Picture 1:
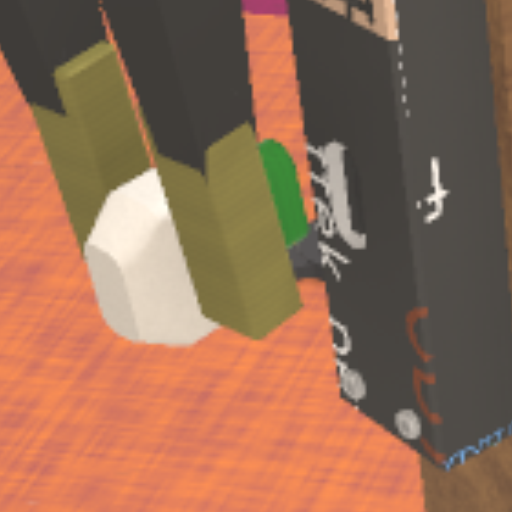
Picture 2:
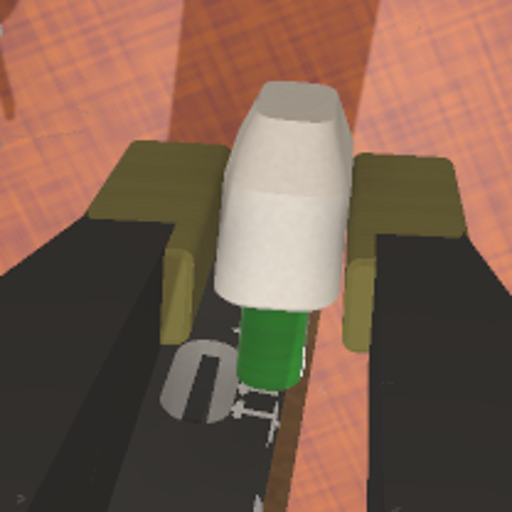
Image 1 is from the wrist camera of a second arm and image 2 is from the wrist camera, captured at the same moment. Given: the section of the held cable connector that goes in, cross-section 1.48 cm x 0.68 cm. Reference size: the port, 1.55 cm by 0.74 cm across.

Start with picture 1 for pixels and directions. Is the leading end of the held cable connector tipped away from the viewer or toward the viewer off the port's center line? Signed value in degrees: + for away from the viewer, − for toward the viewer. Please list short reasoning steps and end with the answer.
If it were straight, the held cable connector would be seen about 64° from end-on
It's seen about 61° from end-on
Its rear end leans 64 - 61 = 3° toward the viewer, so its leading end points away from the viewer
So: 3
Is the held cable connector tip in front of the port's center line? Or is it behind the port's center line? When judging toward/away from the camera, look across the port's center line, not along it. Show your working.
Picture 1: leading end at (286, 188), port at (345, 196)
Picture 2: leading end at (272, 355), port at (203, 379)
Let g be the gap along the axis, d the offset away from picture 1's camera, and s the offset downward in picture 1
s ≈ -4.1 mm
In picture 1 it looks 6.5 mm out along the axis: 0.89 g + 0.46 d = 6.5
In picture 2 it looks 6.5 mm across the axis (right is positive): 0.86 d - 0.51 s = 6.5
Solving: g = 4.7 mm, d = 5.1 mm
So: Behind
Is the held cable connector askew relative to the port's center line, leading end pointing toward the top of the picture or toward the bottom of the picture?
Up
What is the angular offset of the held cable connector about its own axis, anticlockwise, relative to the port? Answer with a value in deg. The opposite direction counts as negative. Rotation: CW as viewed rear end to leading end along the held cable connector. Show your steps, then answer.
Across its leading end, its midline runs from (275, 139) to (296, 235)
Matched to the port, that would run from (276, 139) to (295, 235)
So it's rolled about 2° anticlockwise
So: 2
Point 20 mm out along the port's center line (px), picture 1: (213, 256)
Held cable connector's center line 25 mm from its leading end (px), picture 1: (132, 280)
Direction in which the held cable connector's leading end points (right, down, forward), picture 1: [0.68, -0.46, 0.57]
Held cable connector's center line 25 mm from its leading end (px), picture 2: (295, 130)
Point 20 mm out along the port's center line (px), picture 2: (238, 210)
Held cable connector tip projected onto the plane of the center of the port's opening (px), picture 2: (263, 393)
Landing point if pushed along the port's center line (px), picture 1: (316, 174)
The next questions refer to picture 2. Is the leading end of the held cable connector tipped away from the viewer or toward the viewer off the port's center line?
Toward
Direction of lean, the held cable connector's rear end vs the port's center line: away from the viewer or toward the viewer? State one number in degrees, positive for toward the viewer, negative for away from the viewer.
-3
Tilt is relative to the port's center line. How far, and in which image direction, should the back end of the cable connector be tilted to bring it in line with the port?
6° to the right
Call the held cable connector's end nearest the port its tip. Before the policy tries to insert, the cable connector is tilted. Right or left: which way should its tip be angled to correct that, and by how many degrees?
Left, 6 degrees
